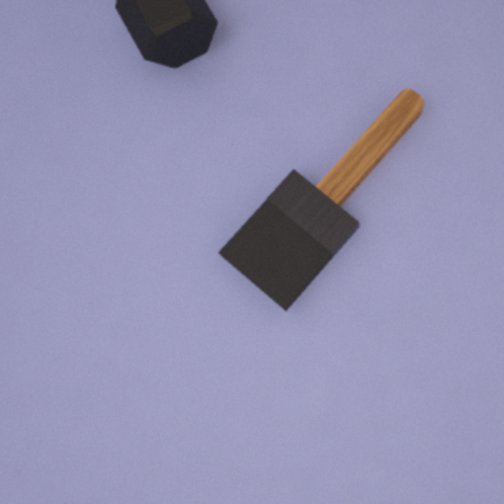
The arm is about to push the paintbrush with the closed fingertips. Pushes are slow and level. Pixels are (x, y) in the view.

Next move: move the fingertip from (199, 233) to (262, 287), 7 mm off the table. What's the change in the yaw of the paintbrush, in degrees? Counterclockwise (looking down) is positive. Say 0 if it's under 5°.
25
